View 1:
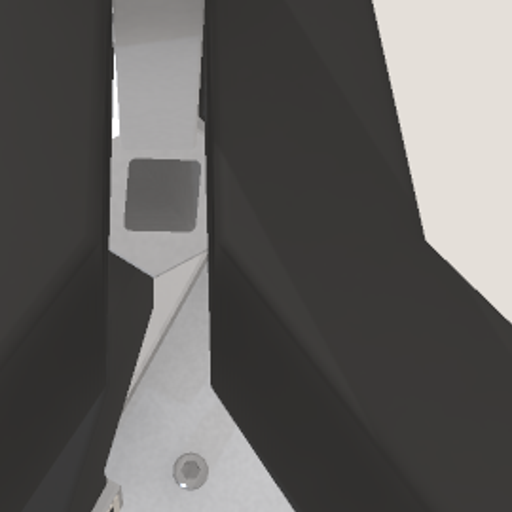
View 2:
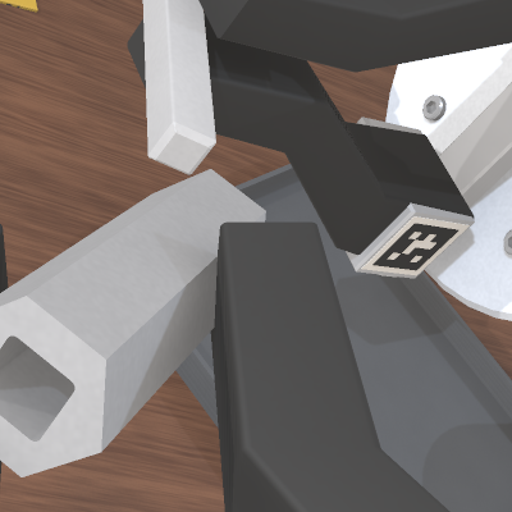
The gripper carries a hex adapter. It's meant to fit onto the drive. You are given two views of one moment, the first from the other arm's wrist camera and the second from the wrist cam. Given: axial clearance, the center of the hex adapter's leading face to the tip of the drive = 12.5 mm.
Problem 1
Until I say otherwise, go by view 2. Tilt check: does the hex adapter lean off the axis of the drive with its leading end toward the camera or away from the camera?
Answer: away
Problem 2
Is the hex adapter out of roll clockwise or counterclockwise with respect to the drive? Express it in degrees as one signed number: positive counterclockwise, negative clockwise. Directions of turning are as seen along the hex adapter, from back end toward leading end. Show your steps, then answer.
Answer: Across its leading end, its midline runs from (156, 195) to (256, 273)
Matched to the drive, that would run from (157, 194) to (256, 274)
So it's rolled about 1° counterclockwise
So: +1
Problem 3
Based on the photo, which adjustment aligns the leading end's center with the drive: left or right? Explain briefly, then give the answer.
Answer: Leading end at (206, 234), drive at (182, 153)
Gap along the axis ≈ 12.5 mm
Pushed straight on, it lands at (200, 164)
Its miss has a component of 17.5 px right
Scale that way ≈ 8.15 px/mm
Offset = 17.5 / 8.15 = 2.1 mm
So: left
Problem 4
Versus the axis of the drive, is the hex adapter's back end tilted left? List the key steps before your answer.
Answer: Leading end at (206, 234)
30 mm back along its center line: (110, 315)
If it were straight, that would be at (223, 445)
The difference has a component of 100.6 px left
At about 10.43 px/mm, that's 100.6 / 10.43 = 9.6 mm
Its back end leans asin(9.6 / 30) = 19° that way, so its leading end points right
So: yes
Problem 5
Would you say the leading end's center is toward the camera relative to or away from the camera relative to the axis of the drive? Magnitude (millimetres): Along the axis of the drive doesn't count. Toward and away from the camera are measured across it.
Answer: away, 2.0 mm
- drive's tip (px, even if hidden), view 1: (158, 117)
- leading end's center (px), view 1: (162, 195)
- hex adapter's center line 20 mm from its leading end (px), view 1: (122, 144)
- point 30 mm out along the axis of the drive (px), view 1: (158, 221)
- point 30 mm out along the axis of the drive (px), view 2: (194, 338)
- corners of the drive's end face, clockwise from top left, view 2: (175, 130), (212, 146), (189, 175), (152, 159)
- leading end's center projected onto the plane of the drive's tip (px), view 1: (162, 149)
